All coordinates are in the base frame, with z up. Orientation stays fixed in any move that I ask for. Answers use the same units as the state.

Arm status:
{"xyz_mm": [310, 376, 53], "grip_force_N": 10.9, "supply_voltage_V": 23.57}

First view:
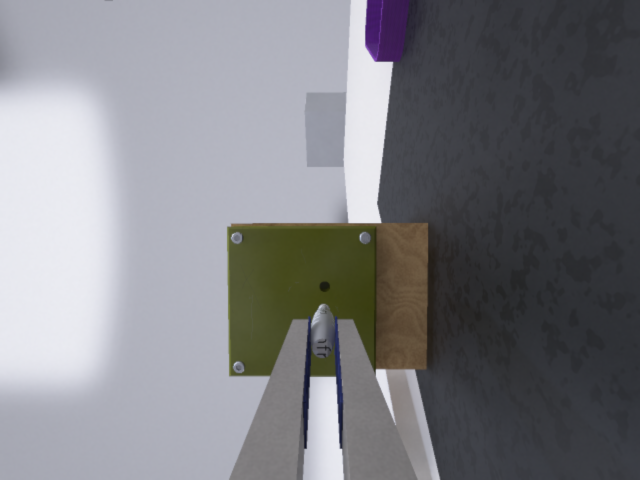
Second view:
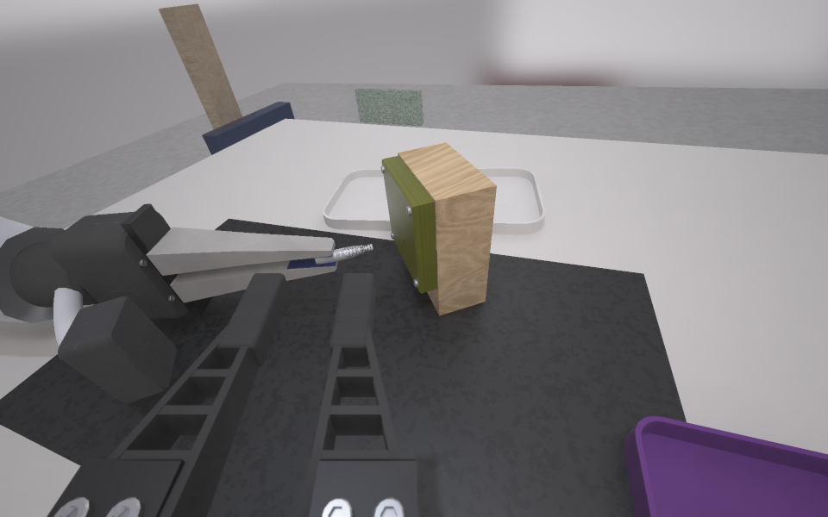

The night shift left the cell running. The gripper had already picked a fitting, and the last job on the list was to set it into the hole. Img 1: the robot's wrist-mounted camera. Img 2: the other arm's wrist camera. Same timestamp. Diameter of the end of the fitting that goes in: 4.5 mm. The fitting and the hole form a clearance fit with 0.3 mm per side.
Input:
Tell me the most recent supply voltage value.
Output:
23.57 V
